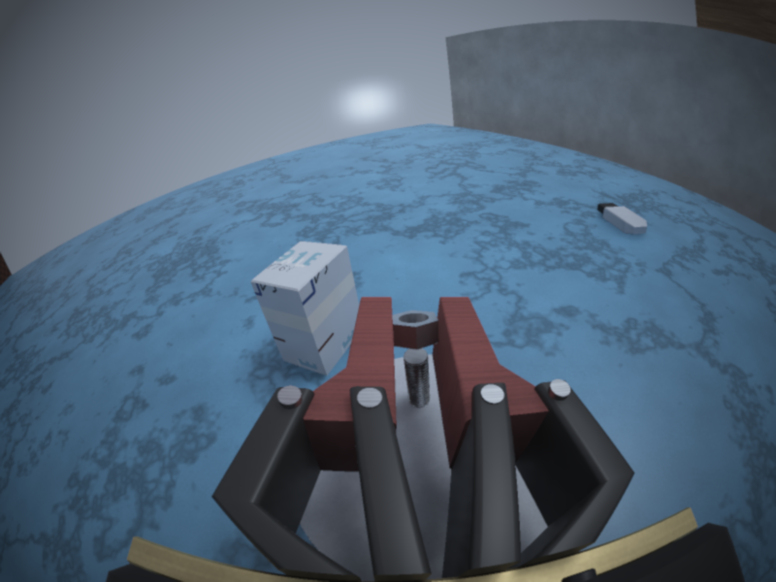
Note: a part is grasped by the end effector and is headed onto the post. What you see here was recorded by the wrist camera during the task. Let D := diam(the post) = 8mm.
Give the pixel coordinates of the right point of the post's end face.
(427, 354)
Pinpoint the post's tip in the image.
(415, 355)
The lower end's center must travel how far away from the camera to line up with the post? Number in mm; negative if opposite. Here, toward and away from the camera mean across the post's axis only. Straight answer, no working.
2.7
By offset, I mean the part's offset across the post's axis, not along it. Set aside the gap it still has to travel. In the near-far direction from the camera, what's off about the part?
It's too near the camera.
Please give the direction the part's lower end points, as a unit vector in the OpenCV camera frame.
[0.08, 0.96, 0.25]
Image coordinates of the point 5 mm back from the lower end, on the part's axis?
(414, 323)
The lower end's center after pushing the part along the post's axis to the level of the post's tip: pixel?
(416, 361)
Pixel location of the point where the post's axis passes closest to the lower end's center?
(413, 334)
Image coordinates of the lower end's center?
(414, 340)
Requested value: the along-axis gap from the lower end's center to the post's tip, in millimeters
9.1
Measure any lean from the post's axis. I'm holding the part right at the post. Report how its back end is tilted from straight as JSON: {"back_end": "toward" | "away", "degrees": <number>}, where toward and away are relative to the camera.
{"back_end": "away", "degrees": 21}
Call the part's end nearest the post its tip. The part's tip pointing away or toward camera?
toward
